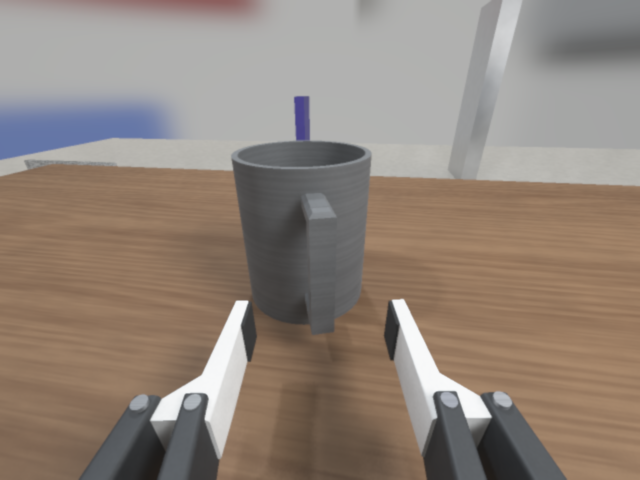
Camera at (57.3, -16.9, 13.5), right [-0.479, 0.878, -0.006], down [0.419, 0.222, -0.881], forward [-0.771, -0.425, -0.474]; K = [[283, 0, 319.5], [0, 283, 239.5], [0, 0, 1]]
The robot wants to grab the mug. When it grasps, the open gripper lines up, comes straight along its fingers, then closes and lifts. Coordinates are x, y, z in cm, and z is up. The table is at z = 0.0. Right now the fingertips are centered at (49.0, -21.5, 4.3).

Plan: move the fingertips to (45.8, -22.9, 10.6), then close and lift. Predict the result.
The fingers miss it, and close on air.

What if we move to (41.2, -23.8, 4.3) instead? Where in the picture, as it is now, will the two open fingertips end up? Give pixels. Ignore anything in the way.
(303, 237) and (388, 236)

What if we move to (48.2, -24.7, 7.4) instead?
(205, 237) and (331, 236)

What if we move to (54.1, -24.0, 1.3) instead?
(129, 436) and (278, 435)

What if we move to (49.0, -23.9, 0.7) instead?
(229, 354) and (337, 353)
